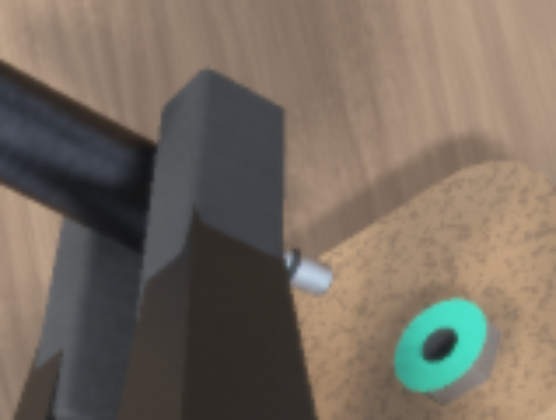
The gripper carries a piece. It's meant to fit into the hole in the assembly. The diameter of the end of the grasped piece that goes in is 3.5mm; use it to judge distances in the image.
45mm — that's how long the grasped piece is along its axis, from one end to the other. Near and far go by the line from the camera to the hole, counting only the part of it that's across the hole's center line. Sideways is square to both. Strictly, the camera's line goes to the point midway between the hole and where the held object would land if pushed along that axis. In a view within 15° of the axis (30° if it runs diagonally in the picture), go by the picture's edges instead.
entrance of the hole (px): (439, 344)
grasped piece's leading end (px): (325, 282)
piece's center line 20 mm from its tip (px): (146, 197)
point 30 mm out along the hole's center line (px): (233, 155)
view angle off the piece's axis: 60°
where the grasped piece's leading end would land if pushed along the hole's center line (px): (367, 319)
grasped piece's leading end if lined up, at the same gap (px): (396, 306)
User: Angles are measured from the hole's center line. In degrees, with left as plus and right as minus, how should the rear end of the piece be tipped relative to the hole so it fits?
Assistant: -15°
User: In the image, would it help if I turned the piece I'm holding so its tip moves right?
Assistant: No
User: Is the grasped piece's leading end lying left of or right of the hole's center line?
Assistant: left
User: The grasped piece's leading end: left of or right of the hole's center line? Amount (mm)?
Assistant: left, 3 mm
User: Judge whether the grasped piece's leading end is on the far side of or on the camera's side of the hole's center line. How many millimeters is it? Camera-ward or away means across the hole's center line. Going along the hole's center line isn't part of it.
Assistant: far side, 10 mm
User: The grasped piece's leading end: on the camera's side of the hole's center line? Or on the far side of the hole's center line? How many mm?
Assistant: far side, 10 mm
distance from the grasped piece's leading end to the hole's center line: 10 mm
